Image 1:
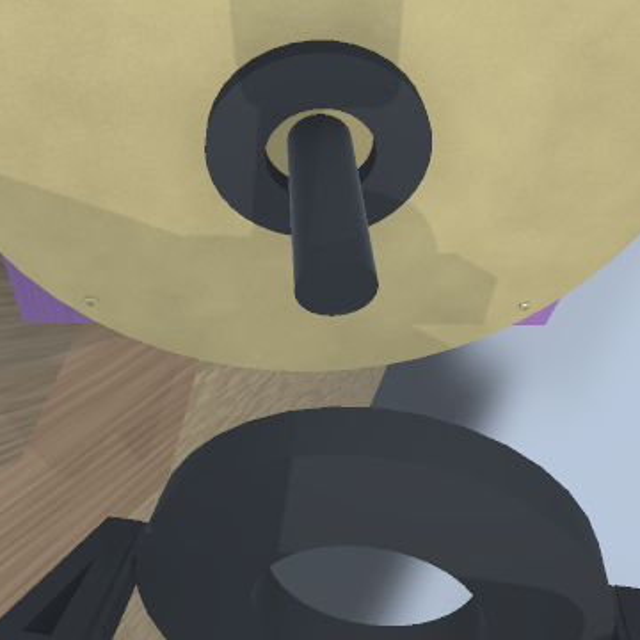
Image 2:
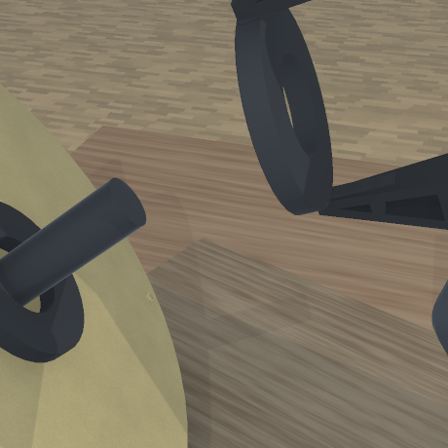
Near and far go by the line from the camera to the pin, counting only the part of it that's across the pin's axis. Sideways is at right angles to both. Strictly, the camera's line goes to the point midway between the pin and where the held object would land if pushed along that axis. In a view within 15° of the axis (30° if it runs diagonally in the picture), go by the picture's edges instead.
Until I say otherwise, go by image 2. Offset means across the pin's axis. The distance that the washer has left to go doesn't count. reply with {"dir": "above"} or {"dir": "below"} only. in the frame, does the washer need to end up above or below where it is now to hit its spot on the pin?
{"dir": "above"}
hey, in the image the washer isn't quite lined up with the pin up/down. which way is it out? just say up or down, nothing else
down
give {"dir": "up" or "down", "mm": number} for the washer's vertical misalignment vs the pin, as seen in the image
{"dir": "down", "mm": 2.7}
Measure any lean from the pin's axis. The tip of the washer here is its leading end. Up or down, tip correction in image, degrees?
Down 18°
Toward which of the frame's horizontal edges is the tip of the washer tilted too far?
Toward the top edge
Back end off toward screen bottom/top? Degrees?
Toward screen bottom, 18°
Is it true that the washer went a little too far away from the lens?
No
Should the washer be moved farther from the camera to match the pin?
Yes
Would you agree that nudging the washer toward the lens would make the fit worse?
Yes
